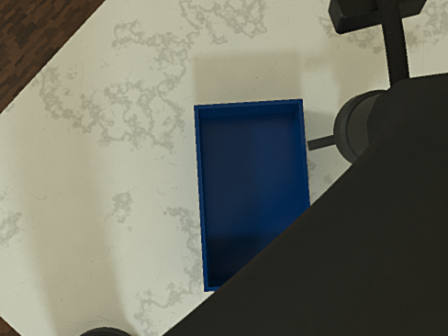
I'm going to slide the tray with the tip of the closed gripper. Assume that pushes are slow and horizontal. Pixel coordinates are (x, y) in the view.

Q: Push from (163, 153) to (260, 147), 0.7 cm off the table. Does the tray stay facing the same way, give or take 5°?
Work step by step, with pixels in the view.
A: In the view, it goes mostly right.
The center of mass is at (252, 194).
The push's line passes above the center of mass.
Pushing right, above the center of mass, turns it clockwise.
Answer: No.
